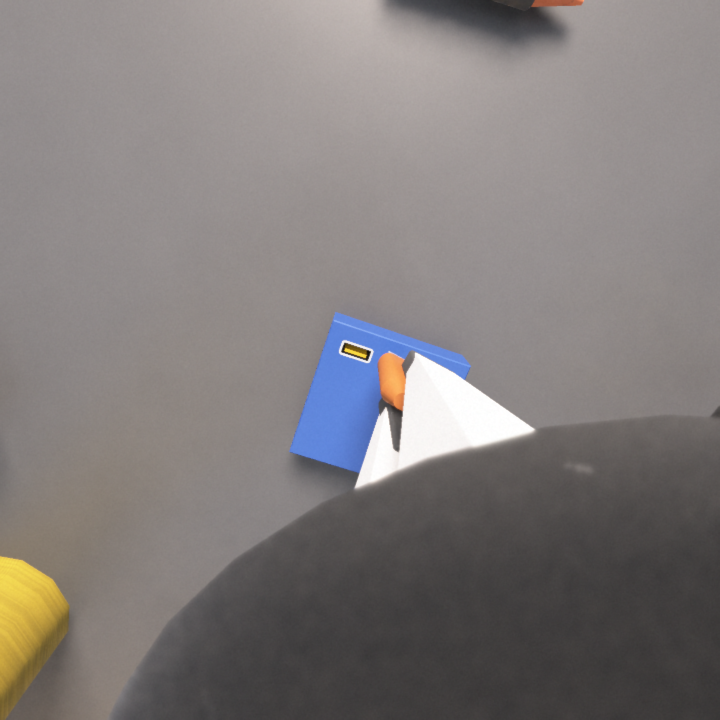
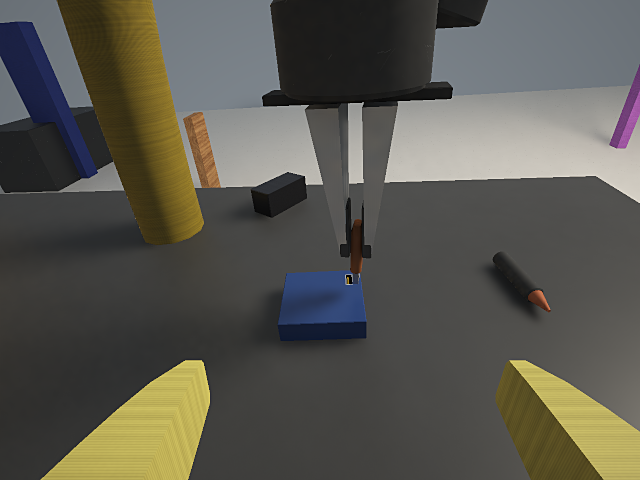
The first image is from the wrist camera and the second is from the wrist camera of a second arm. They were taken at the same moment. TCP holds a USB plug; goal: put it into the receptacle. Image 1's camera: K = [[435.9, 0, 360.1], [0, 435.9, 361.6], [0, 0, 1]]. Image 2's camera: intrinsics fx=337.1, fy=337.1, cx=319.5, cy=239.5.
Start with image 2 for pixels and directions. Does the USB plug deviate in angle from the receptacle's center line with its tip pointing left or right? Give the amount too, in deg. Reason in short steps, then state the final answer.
Tip at (356, 279)
50 mm back along its center line: (357, 223)
If it were straight, that would be at (354, 224)
The difference has a component of 2.8 px right
At about 1.41 px/mm, that's 2.8 / 1.41 = 2.0 mm
Its rear end leans asin(2.0 / 50) = 2° that way, so its tip points left
So: 2 deg left

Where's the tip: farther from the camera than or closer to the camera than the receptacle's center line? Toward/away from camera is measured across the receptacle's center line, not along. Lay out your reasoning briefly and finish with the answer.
Image 2: tip at (356, 279), receptacle at (349, 279)
Image 1: tip at (399, 362), receptacle at (356, 351)
Let g be the gap along the axis, d the offset away from image 2's camera, and s the offset to the right in image 2
s ≈ 5.6 mm
In image 2 it looks -0.2 mm out along the axis: 0.78 g + 0.62 d - 0.01 s = -0.2
In image 1 it looks 17.2 mm across the axis (right is positive): -0.94 d + 0.35 s = 17.2
Solving: g = 12.7 mm, d = -16.2 mm
So: Closer

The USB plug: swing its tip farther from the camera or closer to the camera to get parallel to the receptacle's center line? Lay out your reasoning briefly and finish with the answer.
If it were straight, the USB plug would be seen about 51° from end-on
It's seen about 53° from end-on
Its rear end leans 53 - 51 = 2° farther from the camera, so its tip points closer to the camera
So: Farther

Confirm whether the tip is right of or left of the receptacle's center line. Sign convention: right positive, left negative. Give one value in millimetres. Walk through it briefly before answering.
Tip at (356, 279), receptacle at (349, 279)
Gap along the axis ≈ 12.8 mm
Pushed straight in, it lands at (356, 292)
Its miss has a component of 6.8 px right
Scale that way ≈ 1.21 px/mm
Offset = 6.8 / 1.21 = 5.6 mm
So: 5.6

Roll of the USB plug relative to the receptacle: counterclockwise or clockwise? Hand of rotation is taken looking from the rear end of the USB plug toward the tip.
Clockwise

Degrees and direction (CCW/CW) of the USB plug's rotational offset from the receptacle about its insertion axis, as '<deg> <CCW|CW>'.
10 CW
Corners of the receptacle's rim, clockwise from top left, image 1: (344, 341), (371, 351), (367, 361), (340, 352)
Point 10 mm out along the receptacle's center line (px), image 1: (355, 358)
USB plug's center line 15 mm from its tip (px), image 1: (402, 372)
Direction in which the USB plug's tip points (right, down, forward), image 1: [0.01, -0.25, 0.97]
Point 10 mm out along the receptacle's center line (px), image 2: (348, 270)
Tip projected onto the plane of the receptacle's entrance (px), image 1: (396, 353)

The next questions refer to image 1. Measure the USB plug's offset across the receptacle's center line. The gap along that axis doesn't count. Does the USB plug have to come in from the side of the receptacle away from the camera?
Yes

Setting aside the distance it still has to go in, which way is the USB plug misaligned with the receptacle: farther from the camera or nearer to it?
Farther
